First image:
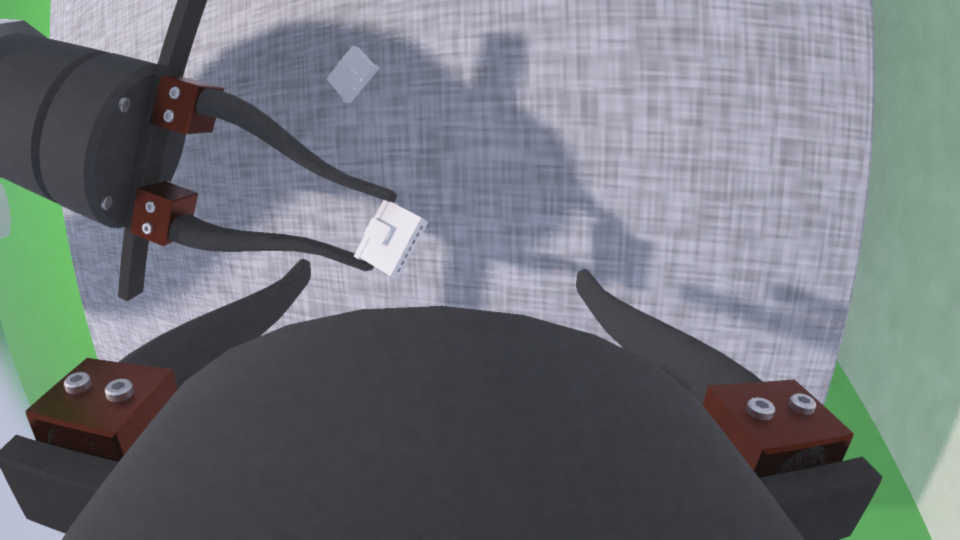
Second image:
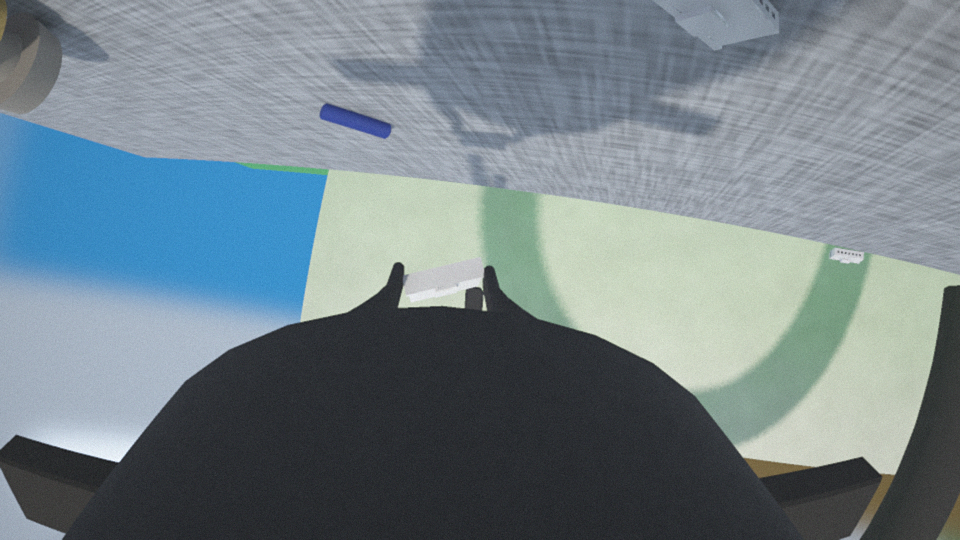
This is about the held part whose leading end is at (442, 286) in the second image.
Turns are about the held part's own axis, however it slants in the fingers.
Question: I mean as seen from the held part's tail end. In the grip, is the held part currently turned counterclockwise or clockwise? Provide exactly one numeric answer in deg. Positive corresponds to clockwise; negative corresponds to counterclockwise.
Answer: -16

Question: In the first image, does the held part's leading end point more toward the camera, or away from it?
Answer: Toward

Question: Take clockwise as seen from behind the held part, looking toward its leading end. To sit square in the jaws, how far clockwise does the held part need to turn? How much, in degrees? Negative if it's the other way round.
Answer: +16

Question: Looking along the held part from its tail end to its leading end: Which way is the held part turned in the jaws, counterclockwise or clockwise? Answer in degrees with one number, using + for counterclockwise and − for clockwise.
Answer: +16

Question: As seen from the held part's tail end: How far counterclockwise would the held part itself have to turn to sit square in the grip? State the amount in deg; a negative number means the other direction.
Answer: -16
